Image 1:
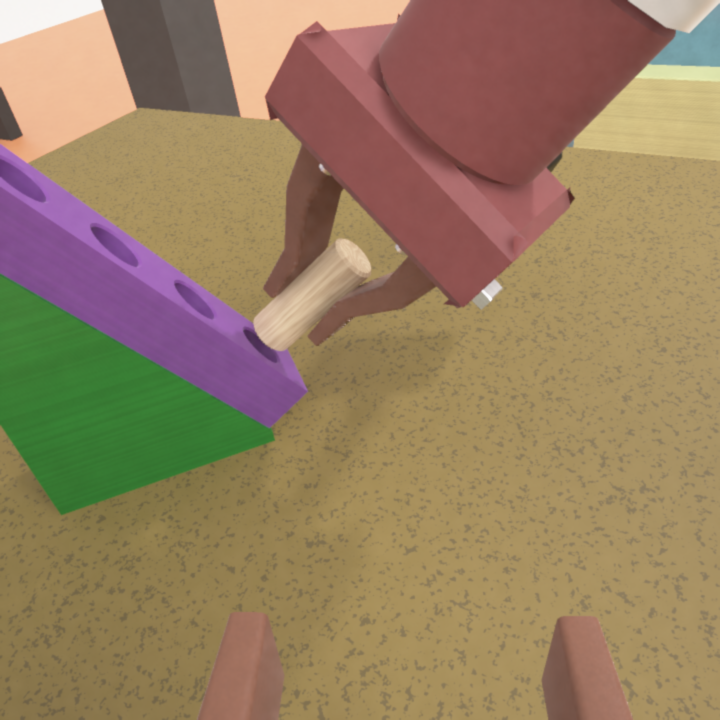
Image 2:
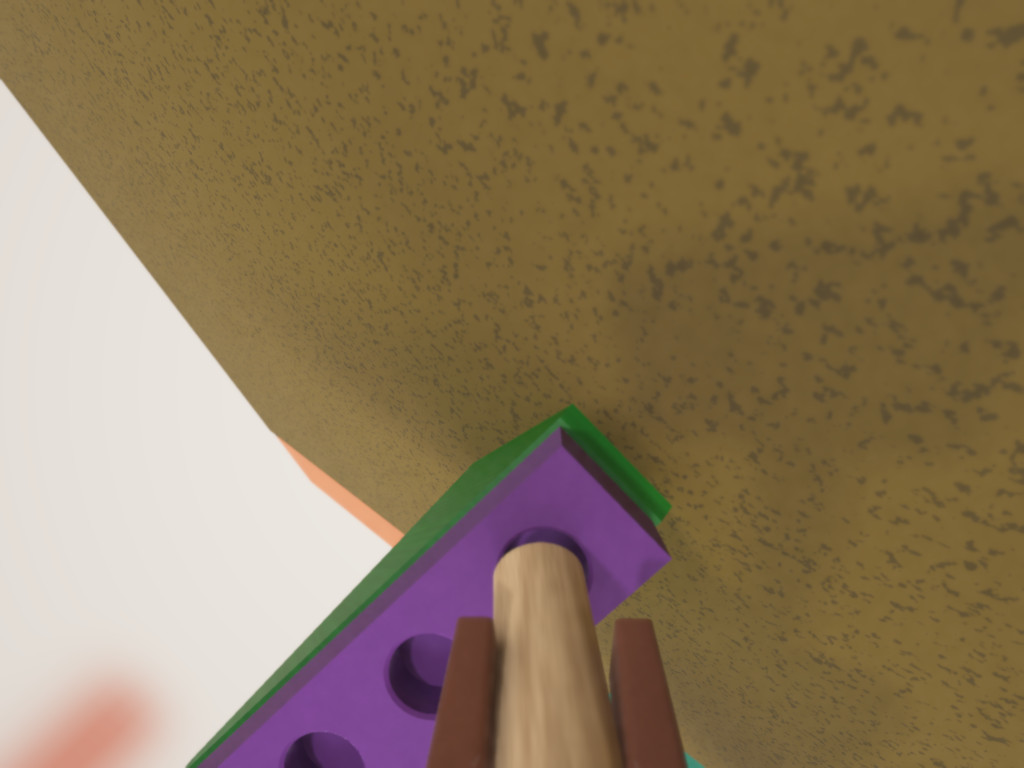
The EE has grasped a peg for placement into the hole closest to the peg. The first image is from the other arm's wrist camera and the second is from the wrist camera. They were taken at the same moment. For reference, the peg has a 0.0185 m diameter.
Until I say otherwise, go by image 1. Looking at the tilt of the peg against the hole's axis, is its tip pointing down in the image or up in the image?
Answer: up
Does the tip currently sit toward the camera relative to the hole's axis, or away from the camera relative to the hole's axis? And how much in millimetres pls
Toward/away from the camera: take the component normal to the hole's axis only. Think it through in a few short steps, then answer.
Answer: Image 1: tip at (269, 334), hole at (261, 344)
Image 2: tip at (538, 574), hole at (544, 573)
Let g be the gap along the axis, d the offset away from image 1's camera, and s the offset downward in image 1
s ≈ -0.8 mm
In image 1 it looks 5.6 mm out along the axis: 0.96 g + 0.27 d = 5.6
In image 2 it looks 0.3 mm out along the axis: 0.41 g - 0.89 d - 0.19 s = 0.3
Solving: g = 5.2 mm, d = 2.2 mm
Final answer: away, 2.2 mm
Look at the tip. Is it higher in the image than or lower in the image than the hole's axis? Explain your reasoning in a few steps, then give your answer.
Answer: Tip at (269, 334), hole at (261, 344)
Gap along the axis ≈ 5.2 mm
Pushed straight in, it lands at (261, 342)
Its miss has a component of 2.0 px up in the image
Scale that way ≈ 2.43 px/mm
Offset = 2.0 / 2.43 = 0.8 mm
Final answer: higher
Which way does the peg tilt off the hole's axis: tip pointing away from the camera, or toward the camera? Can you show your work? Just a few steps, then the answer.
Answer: If it were straight, the peg would be seen about 76° from end-on
It's seen about 57° from end-on
Its rear end leans 76 - 57 = 19° toward the camera, so its tip points away from the camera
Final answer: away
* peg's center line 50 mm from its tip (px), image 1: (352, 259)
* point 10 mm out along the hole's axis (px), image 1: (278, 328)
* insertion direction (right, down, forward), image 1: [-0.72, 0.68, 0.17]
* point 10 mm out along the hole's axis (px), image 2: (543, 594)
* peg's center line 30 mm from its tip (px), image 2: (552, 707)
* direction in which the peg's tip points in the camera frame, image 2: [-0.04, -0.41, 0.91]
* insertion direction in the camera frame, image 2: [0.06, -0.11, 0.99]
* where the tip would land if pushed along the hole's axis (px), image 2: (538, 564)
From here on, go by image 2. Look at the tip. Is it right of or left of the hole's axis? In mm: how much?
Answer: left, 1.3 mm
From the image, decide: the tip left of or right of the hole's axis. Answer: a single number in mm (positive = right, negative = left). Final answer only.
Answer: -1.3
